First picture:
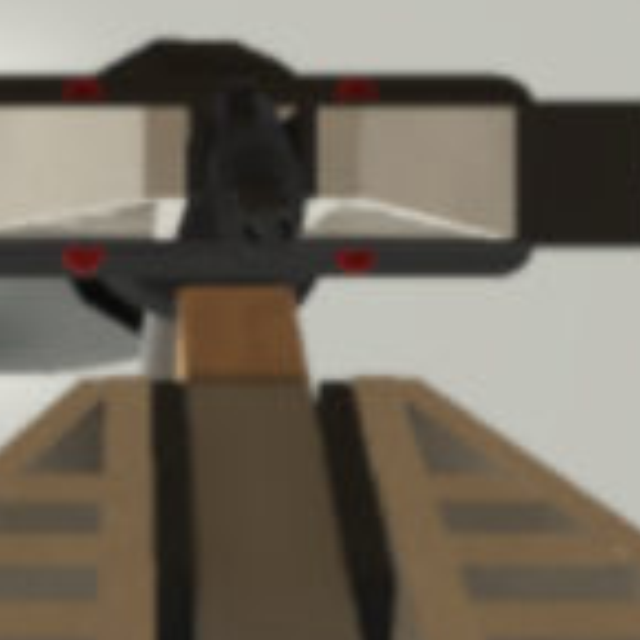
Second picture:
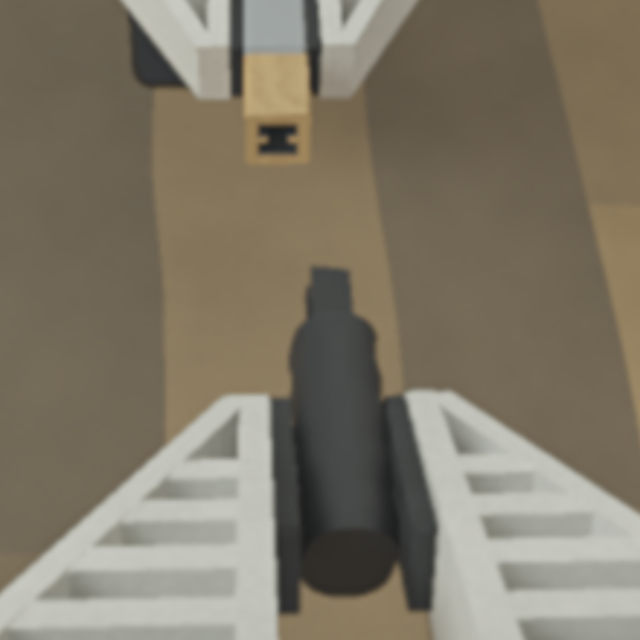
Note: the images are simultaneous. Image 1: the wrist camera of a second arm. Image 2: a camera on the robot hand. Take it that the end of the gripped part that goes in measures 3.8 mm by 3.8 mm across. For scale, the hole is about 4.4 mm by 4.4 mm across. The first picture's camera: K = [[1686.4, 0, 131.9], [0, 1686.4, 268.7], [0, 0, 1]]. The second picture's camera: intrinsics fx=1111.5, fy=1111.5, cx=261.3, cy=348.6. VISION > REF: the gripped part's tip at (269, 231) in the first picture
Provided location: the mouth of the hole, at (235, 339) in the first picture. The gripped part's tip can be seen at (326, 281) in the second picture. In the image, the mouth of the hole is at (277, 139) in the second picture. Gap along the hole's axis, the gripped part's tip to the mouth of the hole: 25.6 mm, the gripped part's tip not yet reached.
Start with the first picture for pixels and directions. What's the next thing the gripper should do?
Tilt the gripped part's back end 8° nearer to the camera, pivoting on its leading end. Twist it 9° anticlockwise, as seen from its back end. Move the gripped part 3.5 mm to the left and 4.7 mm nearer to the camera. Then slide it straight in.

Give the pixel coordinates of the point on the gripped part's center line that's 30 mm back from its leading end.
(243, 143)

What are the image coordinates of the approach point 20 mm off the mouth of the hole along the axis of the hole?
(220, 213)

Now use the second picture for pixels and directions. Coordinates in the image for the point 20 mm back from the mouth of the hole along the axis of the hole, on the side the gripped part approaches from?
(282, 268)

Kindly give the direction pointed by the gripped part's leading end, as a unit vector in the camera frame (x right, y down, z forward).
[-0.01, -0.69, 0.72]

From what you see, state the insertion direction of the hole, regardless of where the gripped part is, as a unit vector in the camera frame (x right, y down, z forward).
[-0.01, -0.79, 0.62]

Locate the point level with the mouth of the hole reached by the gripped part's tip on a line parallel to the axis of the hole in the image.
(315, 111)

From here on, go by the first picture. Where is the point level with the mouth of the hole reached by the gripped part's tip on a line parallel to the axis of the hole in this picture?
(297, 394)

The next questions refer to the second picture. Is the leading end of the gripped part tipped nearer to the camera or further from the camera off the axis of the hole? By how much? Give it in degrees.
Further, 8°
